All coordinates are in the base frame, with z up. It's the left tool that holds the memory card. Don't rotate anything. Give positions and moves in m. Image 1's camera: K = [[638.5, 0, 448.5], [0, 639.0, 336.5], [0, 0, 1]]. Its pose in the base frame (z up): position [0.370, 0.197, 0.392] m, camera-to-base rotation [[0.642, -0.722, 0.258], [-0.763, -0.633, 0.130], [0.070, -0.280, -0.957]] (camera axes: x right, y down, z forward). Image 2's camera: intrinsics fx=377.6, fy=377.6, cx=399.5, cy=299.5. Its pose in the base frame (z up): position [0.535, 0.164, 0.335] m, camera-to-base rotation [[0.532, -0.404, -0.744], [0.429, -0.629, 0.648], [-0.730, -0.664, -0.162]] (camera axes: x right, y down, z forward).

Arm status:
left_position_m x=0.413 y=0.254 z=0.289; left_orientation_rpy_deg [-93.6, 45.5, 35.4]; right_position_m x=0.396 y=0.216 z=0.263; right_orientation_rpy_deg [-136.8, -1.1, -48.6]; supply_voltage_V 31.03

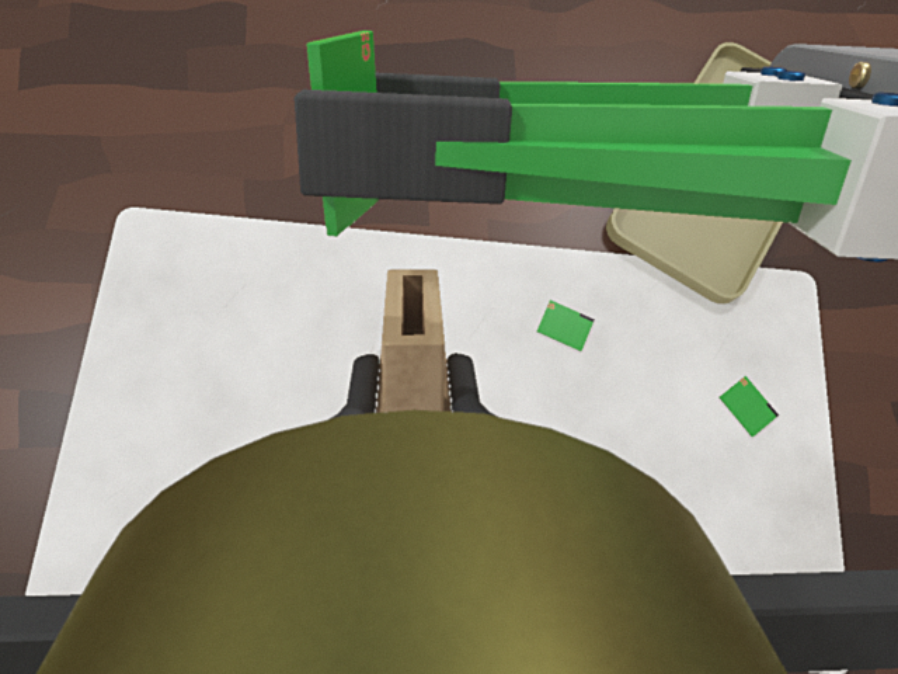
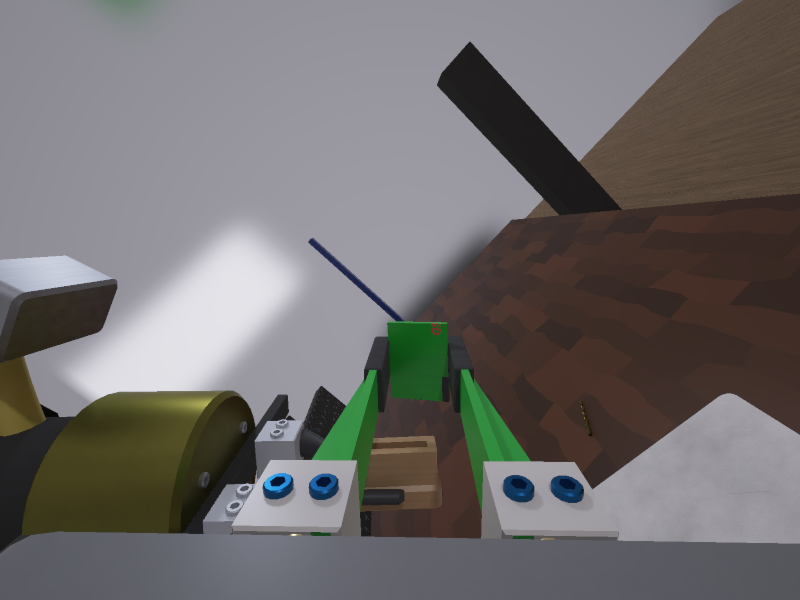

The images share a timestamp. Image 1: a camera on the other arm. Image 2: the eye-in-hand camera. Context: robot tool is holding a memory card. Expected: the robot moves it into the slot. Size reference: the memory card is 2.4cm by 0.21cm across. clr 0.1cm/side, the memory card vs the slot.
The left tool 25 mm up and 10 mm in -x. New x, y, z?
x=0.403 y=0.254 z=0.314
